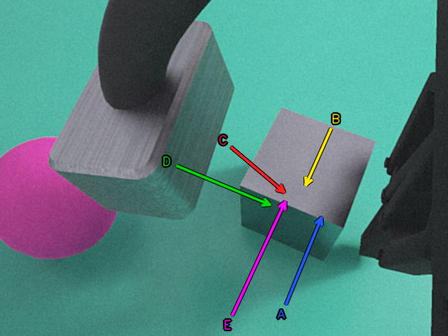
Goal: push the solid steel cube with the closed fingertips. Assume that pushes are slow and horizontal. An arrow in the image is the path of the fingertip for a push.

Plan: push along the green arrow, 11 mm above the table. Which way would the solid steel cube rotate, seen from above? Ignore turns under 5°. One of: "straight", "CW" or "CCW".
CCW
